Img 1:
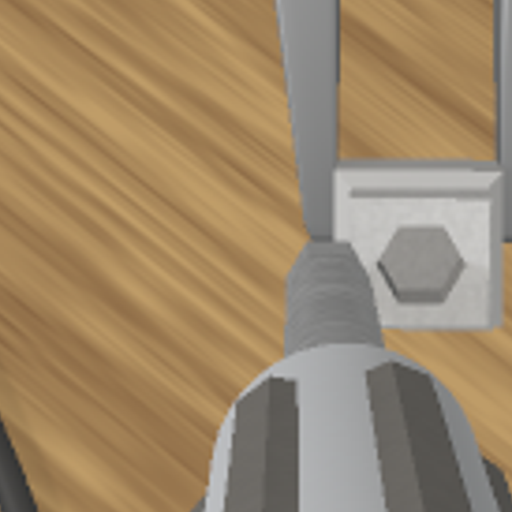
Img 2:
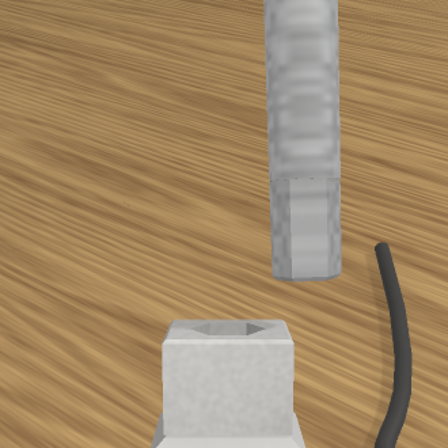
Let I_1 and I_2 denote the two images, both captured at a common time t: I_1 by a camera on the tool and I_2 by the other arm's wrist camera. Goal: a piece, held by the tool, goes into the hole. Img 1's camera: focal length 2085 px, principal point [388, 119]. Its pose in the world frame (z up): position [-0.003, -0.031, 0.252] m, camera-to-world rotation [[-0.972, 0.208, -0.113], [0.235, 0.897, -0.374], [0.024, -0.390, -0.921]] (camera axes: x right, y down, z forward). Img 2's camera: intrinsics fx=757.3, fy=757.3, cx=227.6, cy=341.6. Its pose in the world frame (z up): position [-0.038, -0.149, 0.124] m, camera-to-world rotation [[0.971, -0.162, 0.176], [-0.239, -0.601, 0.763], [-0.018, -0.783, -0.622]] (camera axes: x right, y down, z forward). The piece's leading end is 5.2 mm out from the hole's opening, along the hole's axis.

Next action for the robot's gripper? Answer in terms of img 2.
Swing the piece's back end 2° right, pivoting on its leading end. Shift the piece 8.1 mm left and 0.7 mm closer to the camera. Then push it straight in.
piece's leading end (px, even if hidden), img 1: [327, 275]
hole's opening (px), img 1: [421, 265]
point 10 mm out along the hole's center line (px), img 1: [423, 281]
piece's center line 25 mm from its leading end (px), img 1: [333, 333]
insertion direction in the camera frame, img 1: [0.00, -0.07, 1.00]
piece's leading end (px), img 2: [307, 278]
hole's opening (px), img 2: [228, 328]
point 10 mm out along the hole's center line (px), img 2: [228, 231]
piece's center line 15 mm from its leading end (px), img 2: [303, 128]
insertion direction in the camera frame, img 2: [0.00, 0.98, 0.20]
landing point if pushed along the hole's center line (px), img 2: [306, 328]
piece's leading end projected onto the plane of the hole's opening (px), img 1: [329, 267]
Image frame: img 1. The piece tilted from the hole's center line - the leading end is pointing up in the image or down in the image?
up
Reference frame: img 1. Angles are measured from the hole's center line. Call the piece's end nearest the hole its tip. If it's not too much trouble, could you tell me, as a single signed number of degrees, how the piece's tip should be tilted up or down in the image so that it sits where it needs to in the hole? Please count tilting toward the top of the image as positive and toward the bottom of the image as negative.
-2°
